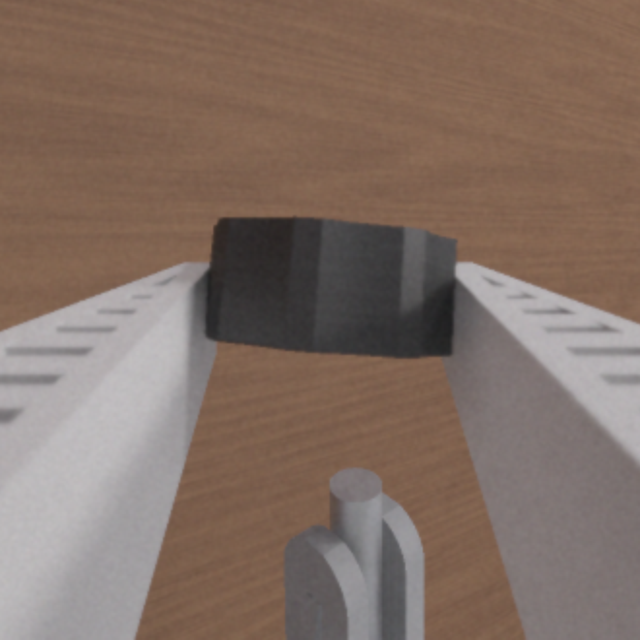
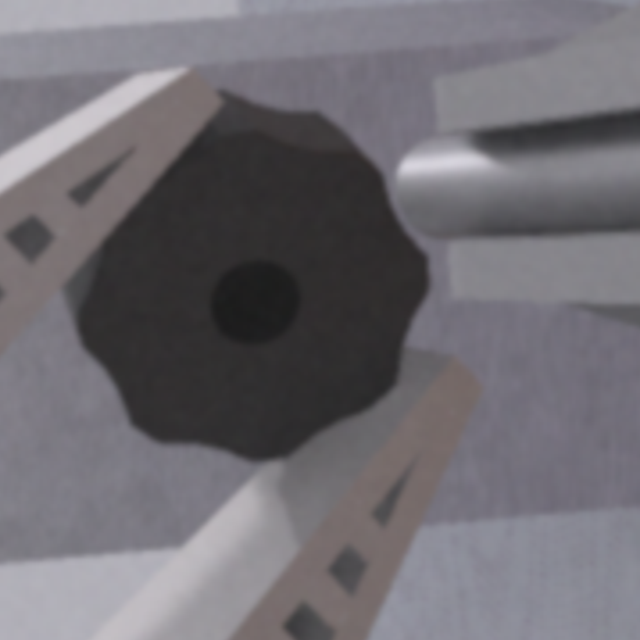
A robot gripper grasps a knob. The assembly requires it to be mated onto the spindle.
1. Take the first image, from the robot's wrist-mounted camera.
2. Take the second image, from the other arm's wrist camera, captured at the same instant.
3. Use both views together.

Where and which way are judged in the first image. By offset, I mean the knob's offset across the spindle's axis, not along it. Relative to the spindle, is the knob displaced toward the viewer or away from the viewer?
Toward the viewer
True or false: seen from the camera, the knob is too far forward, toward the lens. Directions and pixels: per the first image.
True
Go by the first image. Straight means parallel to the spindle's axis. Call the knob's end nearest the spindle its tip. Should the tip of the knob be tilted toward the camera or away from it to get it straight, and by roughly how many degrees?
Away from the camera, 23°
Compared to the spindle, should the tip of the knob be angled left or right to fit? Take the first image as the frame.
Right.
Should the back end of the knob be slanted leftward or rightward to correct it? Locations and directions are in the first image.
It should be slanted leftward.
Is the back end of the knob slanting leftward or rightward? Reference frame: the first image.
It slants rightward.
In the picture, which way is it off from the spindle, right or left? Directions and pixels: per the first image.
left
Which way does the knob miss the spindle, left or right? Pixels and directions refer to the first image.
left
